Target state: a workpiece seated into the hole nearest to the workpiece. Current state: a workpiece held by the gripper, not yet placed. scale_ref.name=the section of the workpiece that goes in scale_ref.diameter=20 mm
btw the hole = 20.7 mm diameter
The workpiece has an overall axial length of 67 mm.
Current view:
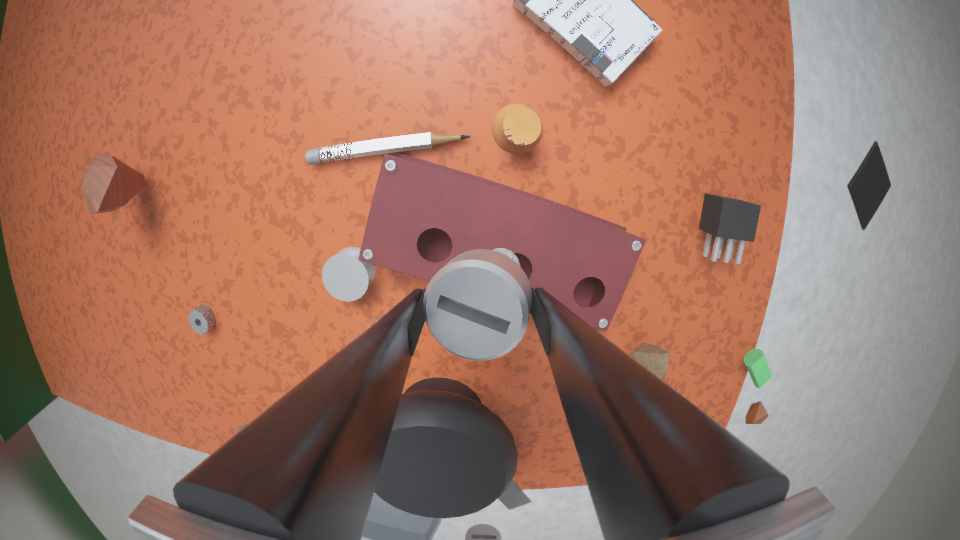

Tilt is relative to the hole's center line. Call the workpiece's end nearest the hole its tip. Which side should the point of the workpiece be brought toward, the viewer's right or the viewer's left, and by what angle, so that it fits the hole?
The viewer's left, 11°
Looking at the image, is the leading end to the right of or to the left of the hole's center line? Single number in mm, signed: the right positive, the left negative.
-7
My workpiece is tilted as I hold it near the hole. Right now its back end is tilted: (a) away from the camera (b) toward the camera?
b
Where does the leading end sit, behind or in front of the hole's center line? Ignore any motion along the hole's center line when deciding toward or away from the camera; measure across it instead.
In front
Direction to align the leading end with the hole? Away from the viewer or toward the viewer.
Away
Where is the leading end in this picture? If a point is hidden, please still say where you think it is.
(501, 266)
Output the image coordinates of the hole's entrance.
(515, 270)
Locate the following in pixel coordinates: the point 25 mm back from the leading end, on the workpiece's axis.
(493, 280)
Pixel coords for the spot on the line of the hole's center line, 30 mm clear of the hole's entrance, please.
(520, 288)
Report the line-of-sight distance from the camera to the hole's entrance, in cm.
22.5 cm
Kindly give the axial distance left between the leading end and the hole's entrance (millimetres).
28
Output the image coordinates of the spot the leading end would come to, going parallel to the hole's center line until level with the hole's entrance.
(498, 251)
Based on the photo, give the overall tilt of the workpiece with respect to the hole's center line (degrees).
12
